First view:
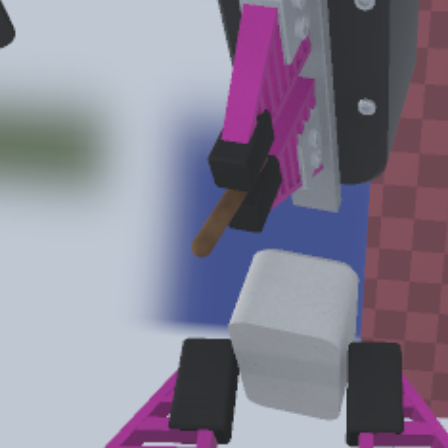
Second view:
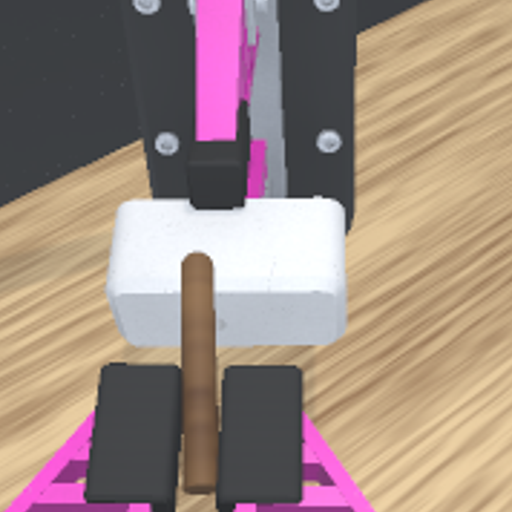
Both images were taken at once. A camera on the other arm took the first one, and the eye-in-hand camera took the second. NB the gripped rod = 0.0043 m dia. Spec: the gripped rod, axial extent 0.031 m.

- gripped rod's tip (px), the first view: (197, 254)
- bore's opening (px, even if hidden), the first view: (316, 296)
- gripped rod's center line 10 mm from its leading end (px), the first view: (219, 219)
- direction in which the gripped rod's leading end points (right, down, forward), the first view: [-0.31, 0.72, -0.62]
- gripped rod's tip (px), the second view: (196, 253)
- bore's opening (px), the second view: (211, 324)
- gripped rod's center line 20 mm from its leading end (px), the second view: (199, 400)
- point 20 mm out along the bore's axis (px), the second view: (202, 448)
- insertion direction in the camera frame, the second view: [0.00, -0.78, 0.62]
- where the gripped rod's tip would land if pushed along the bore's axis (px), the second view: (199, 225)
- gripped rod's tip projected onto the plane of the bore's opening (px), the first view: (189, 273)
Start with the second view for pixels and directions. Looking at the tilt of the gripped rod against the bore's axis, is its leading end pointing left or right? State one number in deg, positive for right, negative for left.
-5
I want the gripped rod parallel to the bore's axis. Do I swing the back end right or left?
left
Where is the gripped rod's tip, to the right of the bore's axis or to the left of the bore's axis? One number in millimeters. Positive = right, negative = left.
-3
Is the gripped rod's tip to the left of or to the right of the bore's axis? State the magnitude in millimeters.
3 mm left
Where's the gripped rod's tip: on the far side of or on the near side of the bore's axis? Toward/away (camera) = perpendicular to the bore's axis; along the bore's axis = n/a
near side
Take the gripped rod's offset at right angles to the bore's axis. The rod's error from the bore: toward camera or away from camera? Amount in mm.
Toward camera, 26 mm.
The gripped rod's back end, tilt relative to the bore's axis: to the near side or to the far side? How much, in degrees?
6 deg to the far side
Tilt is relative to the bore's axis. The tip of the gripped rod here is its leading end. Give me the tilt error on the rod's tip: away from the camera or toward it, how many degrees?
Toward the camera, 6°
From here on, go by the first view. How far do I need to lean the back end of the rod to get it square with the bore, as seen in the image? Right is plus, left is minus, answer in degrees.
-8°
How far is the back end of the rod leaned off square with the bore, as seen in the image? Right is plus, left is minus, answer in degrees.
8°
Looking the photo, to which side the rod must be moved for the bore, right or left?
Right
